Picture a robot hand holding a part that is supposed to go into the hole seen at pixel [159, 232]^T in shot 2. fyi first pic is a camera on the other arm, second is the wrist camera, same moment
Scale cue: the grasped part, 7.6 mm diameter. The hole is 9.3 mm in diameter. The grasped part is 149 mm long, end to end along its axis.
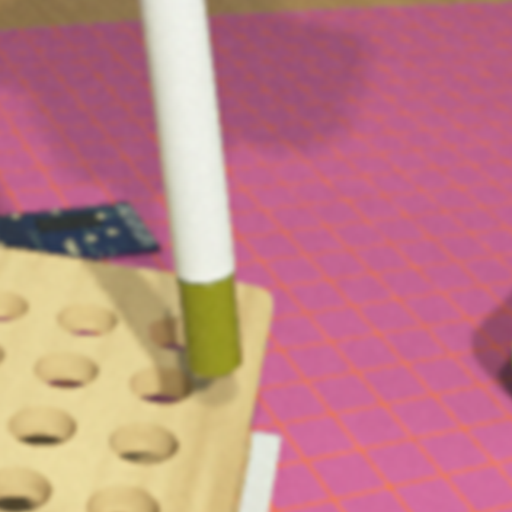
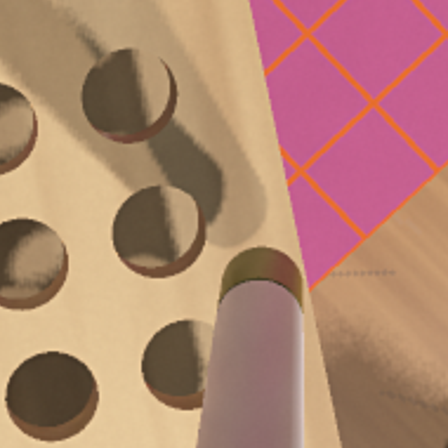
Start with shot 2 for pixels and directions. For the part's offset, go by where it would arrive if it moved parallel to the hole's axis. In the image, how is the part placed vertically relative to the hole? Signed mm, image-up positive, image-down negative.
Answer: -3.3 mm
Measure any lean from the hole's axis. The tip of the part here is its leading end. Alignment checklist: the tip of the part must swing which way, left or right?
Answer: left
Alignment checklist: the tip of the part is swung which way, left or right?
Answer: right
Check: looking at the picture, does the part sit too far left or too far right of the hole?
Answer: Too far right
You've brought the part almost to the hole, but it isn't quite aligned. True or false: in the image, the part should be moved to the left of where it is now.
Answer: True
